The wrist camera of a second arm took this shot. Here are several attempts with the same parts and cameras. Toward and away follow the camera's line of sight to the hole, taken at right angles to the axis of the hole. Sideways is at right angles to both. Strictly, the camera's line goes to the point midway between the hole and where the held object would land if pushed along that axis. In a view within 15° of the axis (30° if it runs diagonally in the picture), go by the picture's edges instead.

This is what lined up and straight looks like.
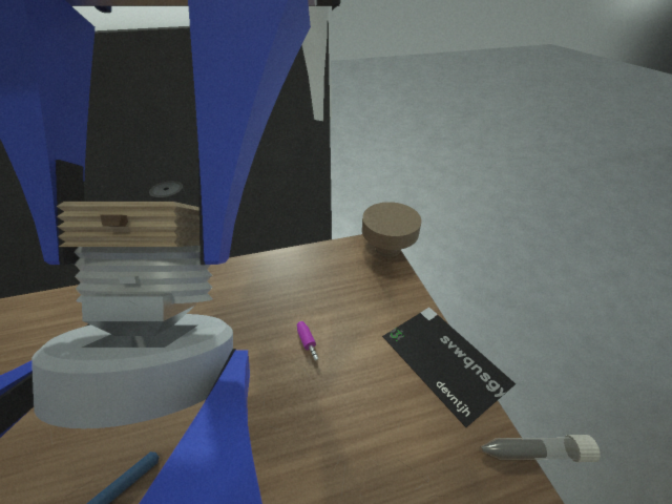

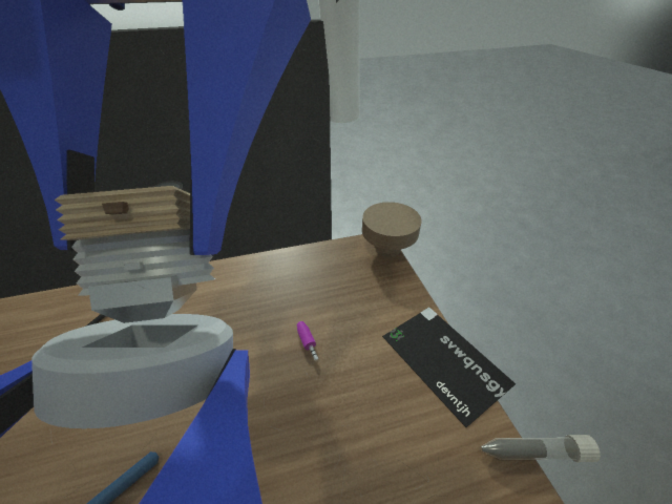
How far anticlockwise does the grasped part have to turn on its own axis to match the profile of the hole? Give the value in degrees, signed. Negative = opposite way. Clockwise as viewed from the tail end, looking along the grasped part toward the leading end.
-6

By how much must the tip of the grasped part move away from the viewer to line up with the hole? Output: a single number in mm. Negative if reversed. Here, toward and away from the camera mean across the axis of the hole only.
-3

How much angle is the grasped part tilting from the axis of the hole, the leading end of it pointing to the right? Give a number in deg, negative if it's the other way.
5

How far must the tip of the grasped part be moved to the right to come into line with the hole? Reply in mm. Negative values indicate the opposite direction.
-2
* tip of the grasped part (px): (152, 316)

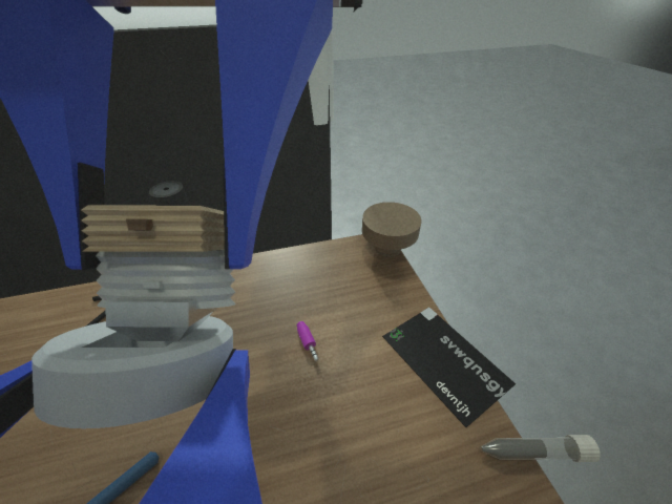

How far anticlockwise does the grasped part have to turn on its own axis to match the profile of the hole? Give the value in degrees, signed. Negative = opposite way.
0

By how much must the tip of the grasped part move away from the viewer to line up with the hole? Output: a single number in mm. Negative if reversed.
5

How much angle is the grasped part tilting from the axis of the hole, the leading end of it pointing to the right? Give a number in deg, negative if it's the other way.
0

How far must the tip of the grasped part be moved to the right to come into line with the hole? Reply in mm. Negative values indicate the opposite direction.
-6
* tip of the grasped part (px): (167, 335)

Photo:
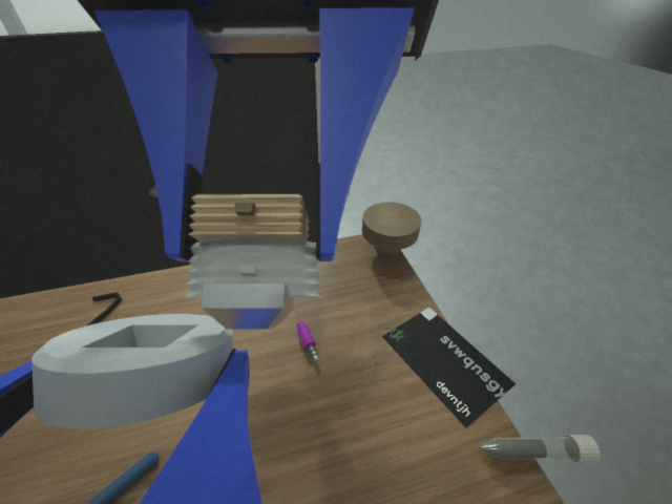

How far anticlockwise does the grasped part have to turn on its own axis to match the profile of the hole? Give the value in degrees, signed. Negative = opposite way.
0

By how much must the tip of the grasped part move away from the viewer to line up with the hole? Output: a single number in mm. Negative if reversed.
15

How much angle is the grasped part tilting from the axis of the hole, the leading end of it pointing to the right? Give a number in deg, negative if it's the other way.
-5

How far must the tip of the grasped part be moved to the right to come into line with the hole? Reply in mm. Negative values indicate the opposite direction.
-30
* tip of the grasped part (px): (251, 328)

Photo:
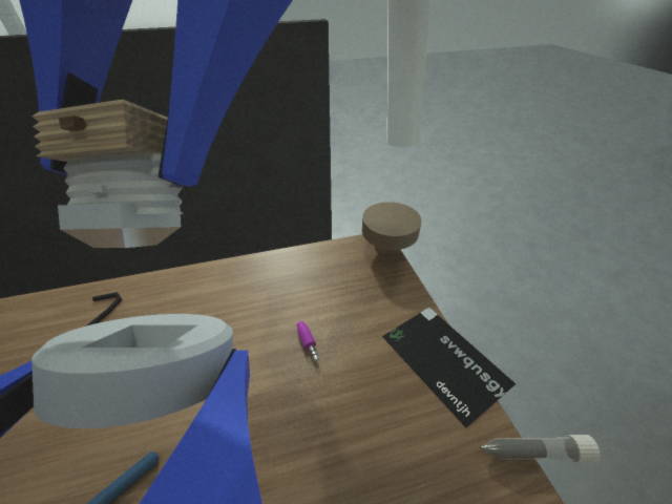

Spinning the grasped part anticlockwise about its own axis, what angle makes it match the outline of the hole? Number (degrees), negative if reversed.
16

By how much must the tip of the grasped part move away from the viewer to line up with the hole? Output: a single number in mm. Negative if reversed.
-4

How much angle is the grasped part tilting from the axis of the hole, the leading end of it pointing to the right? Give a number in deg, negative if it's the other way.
2

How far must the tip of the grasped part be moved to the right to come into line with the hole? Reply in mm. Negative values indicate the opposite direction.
5
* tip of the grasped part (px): (126, 246)

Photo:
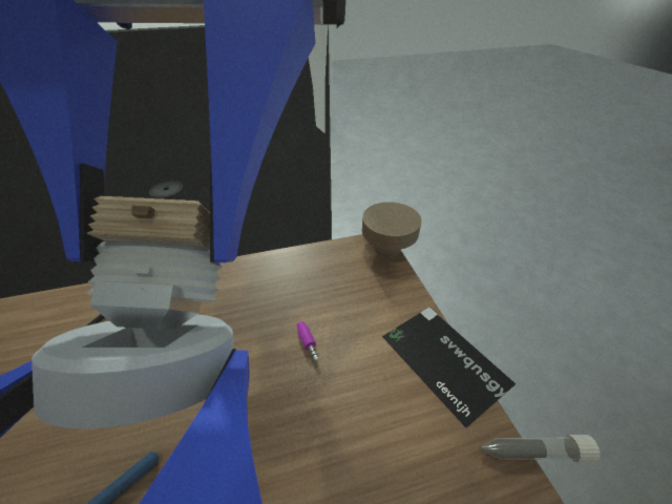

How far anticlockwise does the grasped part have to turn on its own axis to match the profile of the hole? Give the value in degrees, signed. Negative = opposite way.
0

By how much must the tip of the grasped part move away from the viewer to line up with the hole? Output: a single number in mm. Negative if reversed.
0

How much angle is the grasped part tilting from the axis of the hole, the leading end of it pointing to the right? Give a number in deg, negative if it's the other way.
-10

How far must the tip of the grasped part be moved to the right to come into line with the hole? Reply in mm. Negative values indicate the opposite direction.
0
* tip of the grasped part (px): (147, 328)

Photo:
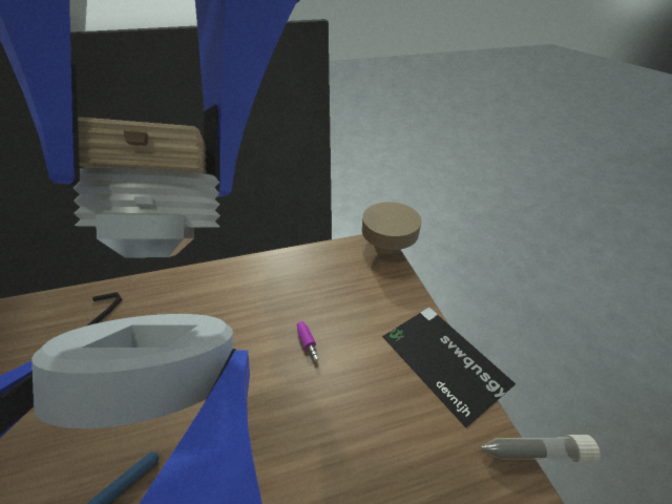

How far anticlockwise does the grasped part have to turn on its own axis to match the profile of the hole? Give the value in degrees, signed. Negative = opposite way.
-15

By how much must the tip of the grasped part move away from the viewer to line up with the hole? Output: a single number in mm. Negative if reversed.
-3

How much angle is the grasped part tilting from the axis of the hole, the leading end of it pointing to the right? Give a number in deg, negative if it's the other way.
0

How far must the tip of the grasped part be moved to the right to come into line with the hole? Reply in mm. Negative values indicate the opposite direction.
-2
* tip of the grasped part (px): (152, 256)

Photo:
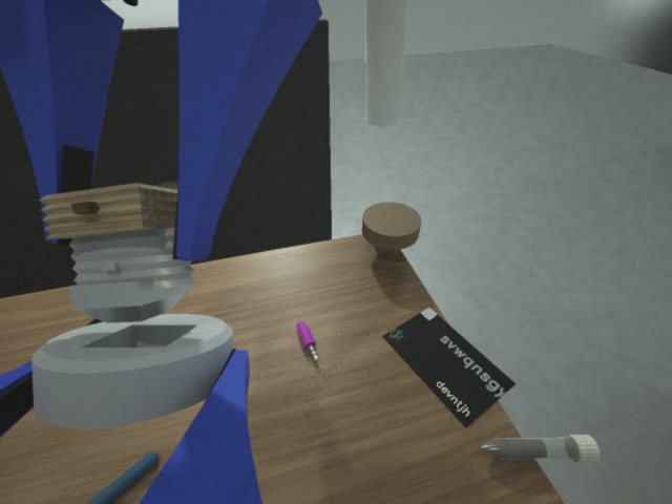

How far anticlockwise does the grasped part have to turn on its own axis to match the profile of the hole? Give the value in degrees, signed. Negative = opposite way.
11

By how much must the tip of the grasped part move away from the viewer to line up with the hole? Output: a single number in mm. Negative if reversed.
-2

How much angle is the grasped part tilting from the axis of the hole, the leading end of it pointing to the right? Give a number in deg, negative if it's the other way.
5

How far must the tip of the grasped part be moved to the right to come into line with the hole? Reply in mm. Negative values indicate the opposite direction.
2
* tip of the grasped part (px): (138, 317)
